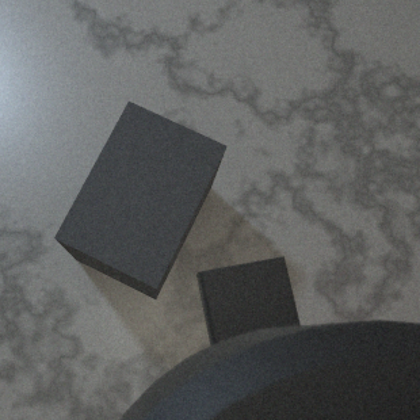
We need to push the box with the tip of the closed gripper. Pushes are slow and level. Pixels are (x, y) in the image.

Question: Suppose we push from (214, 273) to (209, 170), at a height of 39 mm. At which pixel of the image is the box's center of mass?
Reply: (143, 209)

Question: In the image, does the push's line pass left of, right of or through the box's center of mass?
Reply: Right of it

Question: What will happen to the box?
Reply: It slides, and turns counterclockwise by about 15° (seen from above).
